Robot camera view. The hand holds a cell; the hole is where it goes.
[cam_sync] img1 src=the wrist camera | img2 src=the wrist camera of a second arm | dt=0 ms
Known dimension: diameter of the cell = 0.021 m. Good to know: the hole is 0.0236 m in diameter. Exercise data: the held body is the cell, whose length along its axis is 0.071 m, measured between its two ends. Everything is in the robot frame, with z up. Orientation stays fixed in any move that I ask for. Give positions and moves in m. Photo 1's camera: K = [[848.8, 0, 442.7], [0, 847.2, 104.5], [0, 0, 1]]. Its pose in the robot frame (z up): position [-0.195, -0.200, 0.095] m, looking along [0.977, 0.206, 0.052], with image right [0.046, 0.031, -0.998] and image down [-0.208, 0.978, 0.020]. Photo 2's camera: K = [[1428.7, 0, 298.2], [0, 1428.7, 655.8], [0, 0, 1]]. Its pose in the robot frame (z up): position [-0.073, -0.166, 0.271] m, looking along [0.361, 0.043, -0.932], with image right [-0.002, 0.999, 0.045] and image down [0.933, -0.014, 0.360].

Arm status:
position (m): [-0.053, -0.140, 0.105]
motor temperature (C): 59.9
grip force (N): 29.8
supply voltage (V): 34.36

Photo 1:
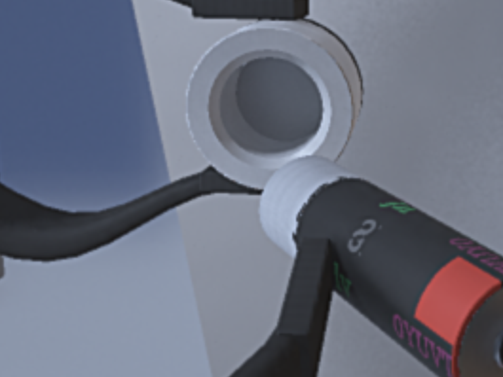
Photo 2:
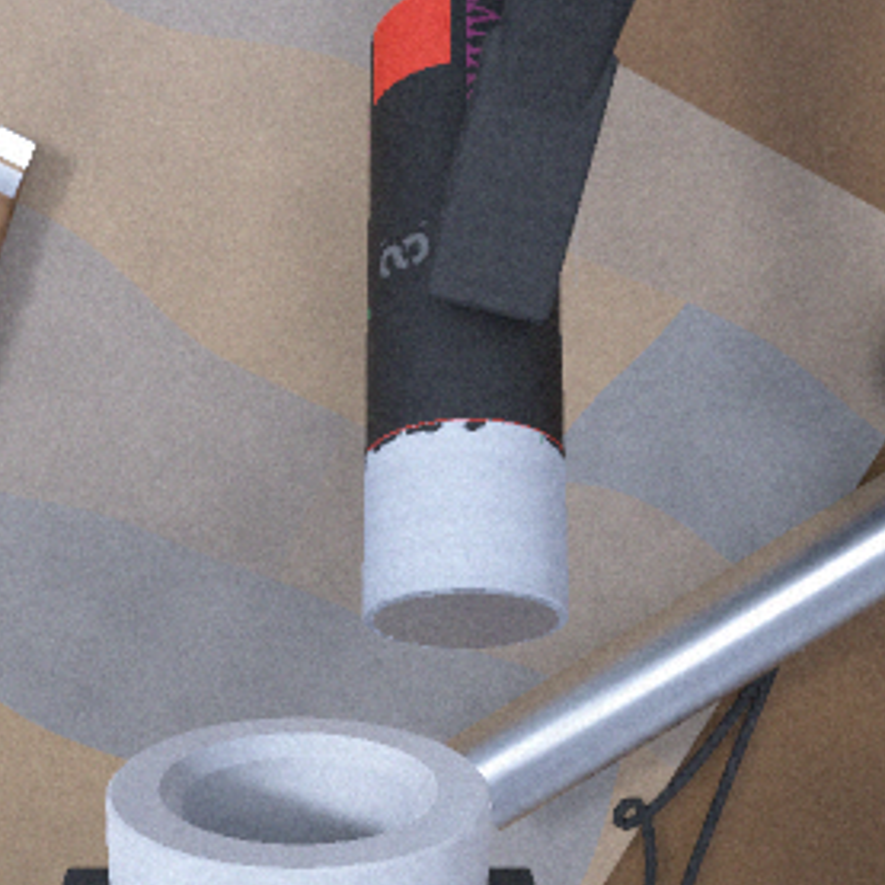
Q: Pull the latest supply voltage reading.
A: 34.36 V
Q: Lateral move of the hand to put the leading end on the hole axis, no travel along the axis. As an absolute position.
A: [-0.053, -0.157, 0.114]
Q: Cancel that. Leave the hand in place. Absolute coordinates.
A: [-0.053, -0.140, 0.105]
